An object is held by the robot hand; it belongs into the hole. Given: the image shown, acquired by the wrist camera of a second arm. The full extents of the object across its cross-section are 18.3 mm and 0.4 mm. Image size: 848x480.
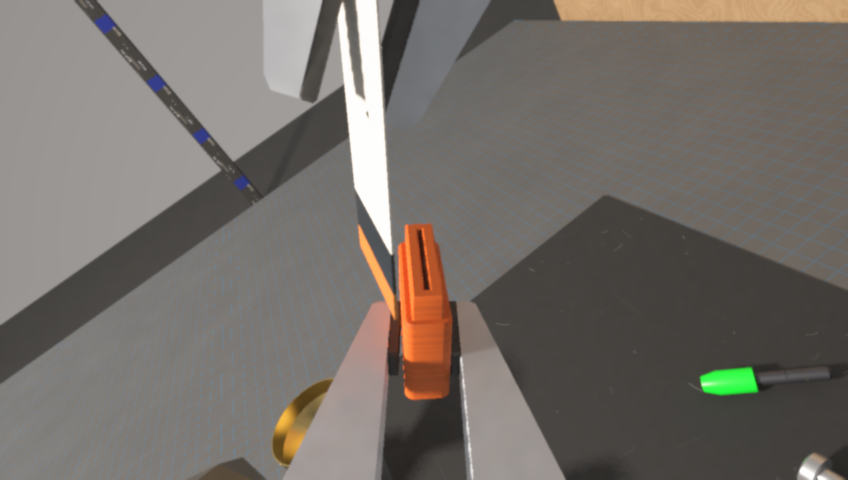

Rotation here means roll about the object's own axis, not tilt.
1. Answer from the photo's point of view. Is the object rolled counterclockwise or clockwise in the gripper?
Counterclockwise
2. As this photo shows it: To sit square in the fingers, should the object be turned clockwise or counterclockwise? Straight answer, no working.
Clockwise
